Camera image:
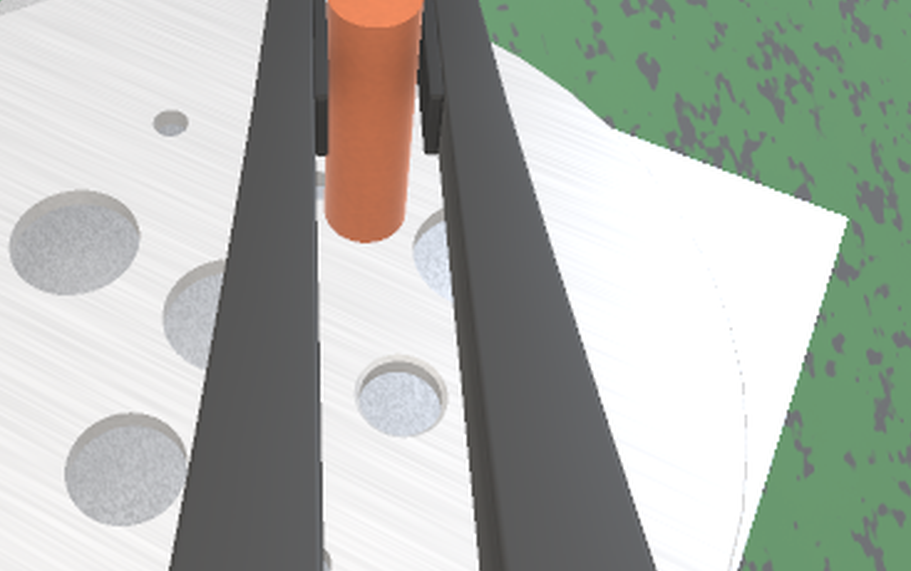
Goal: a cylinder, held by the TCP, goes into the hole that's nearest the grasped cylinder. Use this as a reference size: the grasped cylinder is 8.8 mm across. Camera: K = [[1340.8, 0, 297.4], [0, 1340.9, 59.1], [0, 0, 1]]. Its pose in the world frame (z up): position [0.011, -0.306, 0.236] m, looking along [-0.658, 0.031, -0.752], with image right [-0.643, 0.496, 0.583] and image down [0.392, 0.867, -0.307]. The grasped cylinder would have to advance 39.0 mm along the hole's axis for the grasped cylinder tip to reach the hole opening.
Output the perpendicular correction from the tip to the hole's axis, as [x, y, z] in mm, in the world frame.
[-4.5, 3.2, 3.7]

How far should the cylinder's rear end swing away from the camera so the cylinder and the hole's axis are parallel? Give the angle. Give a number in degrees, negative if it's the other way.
+0.5

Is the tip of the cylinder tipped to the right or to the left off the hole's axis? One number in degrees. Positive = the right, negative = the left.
+1.1

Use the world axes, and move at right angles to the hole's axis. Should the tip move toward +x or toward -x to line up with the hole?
-x

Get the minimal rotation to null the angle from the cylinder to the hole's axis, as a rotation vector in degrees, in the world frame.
[-1, -1, -1]

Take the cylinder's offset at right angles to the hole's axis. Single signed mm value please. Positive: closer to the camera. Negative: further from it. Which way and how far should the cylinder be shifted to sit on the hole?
-1

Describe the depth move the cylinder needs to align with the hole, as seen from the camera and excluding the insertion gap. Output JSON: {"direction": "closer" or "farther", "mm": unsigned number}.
{"direction": "farther", "mm": 1}
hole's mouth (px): [401, 394]
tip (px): [364, 210]
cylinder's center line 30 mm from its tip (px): [374, 10]
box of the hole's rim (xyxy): [359, 358, 442, 432]
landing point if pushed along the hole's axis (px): [349, 396]
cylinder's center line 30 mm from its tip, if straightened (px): [380, 9]
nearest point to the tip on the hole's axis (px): [425, 208]
